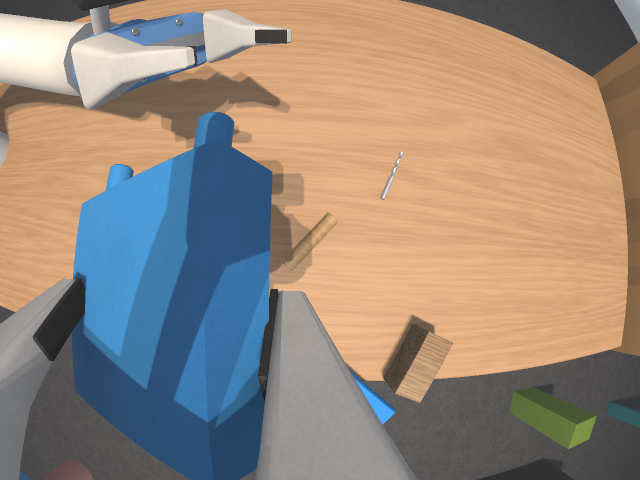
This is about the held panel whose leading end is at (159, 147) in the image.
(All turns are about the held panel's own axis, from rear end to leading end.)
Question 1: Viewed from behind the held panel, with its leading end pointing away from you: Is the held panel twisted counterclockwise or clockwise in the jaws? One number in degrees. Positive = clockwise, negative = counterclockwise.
-28
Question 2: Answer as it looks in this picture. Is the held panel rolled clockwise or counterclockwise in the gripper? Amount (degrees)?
28° counterclockwise
